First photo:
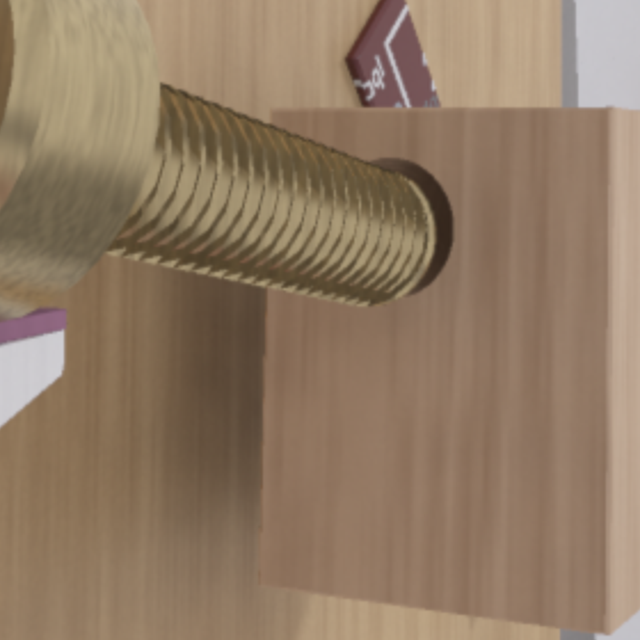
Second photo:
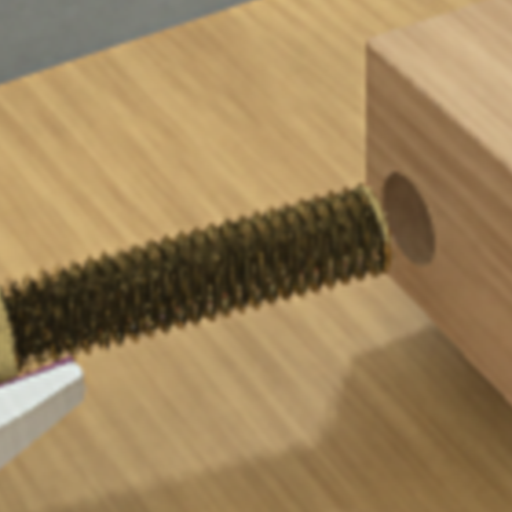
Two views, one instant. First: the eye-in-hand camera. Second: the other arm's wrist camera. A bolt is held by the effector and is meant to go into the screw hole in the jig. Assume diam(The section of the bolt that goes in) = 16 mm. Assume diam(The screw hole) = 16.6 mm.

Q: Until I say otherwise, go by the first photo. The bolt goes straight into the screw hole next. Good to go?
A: No. Tilt the bolt's back end 10° down in the image, pivoting on its leading end. Move the bolt 1.1 mm up in the image and 1.6 mm farther from the camera. Then slide it straight in.
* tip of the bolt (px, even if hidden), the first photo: [375, 238]
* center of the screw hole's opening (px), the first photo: [389, 228]
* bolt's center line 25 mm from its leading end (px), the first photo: [258, 204]
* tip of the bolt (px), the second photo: [375, 228]
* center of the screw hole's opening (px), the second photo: [408, 219]
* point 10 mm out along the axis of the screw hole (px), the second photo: [356, 239]
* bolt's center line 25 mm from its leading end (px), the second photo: [231, 267]
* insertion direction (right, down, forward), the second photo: [0.88, -0.34, 0.33]
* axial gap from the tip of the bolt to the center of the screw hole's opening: 6.9 mm
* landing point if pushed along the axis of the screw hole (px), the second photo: [411, 214]
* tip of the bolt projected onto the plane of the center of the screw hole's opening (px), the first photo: [402, 237]
